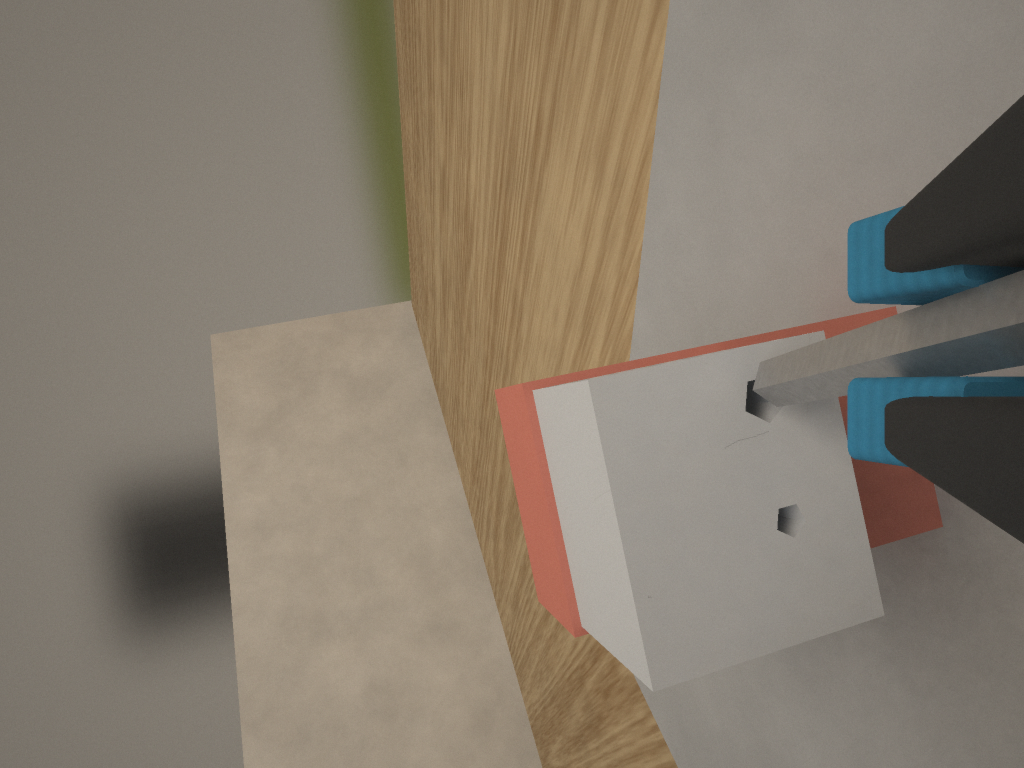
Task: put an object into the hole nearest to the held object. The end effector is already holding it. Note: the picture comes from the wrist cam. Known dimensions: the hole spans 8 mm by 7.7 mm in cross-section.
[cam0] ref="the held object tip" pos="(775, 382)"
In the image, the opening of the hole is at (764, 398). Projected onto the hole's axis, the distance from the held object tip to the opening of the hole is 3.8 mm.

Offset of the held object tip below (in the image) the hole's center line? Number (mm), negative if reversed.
-2.6
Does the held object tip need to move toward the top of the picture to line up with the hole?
No
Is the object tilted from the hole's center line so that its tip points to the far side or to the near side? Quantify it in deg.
Far side, 11 degrees
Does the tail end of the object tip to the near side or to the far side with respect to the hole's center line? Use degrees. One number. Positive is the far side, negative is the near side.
-11
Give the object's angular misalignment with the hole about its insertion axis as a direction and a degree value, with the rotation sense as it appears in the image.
clockwise 11 deg
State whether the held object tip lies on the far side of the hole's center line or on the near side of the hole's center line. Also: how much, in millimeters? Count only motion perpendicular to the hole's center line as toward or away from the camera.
Near side, 0.2 mm
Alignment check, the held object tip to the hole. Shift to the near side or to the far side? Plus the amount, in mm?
Far side, 0.2 mm
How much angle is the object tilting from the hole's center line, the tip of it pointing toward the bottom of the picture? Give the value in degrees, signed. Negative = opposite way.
4
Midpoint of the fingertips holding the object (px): (919, 341)
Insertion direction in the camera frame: [-0.22, 0.06, 0.97]
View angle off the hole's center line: 33 degrees
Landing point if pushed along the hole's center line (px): (762, 383)
